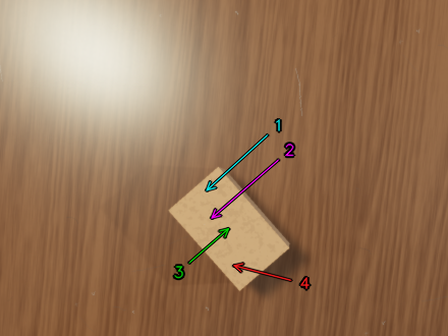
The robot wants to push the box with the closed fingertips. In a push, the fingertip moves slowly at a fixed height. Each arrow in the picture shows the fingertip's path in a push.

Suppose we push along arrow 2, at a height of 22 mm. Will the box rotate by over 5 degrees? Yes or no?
Yes
